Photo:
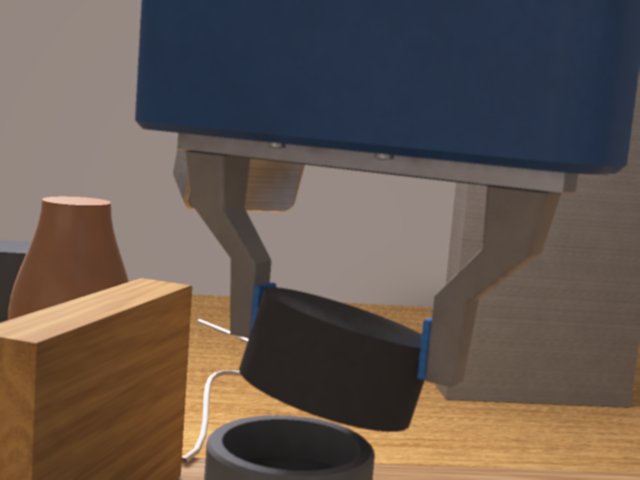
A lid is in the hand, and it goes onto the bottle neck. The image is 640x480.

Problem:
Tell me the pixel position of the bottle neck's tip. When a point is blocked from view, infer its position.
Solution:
(291, 443)
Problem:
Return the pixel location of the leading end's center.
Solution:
(324, 395)
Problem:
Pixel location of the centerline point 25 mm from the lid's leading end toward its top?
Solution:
(350, 316)
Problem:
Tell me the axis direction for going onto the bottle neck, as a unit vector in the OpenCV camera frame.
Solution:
[-0.08, 0.99, 0.14]
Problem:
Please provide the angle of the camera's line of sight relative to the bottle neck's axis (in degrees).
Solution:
69°
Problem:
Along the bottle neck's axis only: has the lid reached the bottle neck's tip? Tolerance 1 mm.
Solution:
no
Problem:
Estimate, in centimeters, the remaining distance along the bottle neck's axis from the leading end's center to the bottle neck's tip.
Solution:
1.3 cm
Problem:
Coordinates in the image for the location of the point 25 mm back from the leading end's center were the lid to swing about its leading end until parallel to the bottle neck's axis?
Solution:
(330, 314)
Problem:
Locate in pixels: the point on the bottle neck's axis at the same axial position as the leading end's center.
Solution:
(294, 400)
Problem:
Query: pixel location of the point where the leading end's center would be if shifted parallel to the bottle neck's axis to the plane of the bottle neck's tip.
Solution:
(320, 437)
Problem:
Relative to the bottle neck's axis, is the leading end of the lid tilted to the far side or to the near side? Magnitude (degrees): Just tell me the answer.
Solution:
near side, 5°
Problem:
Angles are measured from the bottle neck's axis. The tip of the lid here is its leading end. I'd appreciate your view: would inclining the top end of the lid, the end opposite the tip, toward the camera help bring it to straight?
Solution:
Yes
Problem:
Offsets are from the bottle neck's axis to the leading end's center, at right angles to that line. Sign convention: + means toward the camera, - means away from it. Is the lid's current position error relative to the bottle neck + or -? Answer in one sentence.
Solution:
The error is -.
